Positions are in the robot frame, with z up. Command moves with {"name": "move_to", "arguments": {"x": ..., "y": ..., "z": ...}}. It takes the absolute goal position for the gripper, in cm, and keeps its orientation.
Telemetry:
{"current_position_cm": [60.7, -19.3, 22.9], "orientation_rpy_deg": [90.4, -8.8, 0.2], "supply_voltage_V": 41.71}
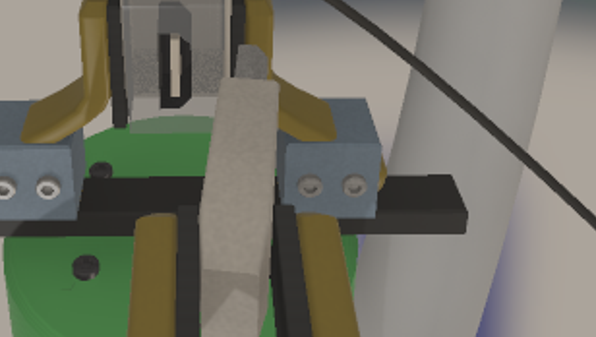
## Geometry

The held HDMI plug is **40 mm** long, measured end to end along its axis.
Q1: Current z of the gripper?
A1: 22.9

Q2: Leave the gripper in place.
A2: {"name": "move_to", "arguments": {"x": 60.7, "y": -19.3, "z": 22.9}}
